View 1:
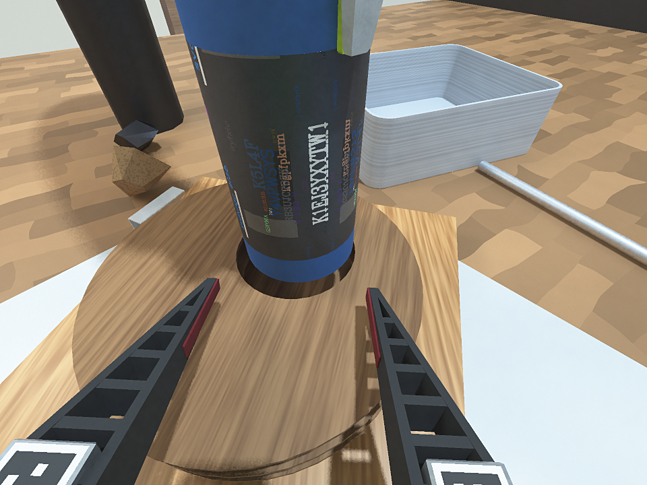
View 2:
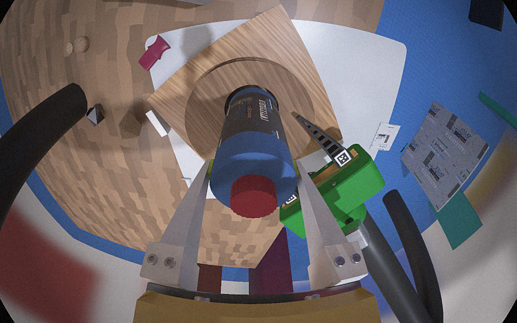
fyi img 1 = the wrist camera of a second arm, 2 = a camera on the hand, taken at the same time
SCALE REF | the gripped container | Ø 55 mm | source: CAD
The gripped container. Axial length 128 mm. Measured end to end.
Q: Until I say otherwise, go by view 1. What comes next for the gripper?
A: It's lined up and straight, so guide it straight in.
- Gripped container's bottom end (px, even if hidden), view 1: (300, 242)
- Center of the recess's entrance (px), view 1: (295, 248)
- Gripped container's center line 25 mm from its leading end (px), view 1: (297, 205)
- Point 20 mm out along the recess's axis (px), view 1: (292, 221)
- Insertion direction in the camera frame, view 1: [0.01, 0.69, 0.72]
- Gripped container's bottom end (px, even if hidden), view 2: (252, 110)
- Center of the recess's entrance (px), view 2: (251, 110)
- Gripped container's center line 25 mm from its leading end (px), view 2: (252, 120)
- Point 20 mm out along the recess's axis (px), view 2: (251, 118)
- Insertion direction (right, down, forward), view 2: [-0.03, -0.65, 0.76]
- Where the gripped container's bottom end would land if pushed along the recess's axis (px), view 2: (252, 108)
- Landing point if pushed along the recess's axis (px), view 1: (301, 247)

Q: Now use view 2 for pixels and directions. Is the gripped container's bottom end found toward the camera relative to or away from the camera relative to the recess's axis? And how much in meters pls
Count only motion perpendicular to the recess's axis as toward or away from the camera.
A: Toward, 0.002 m

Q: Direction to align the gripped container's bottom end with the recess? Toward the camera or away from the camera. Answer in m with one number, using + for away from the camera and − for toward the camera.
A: 0.002
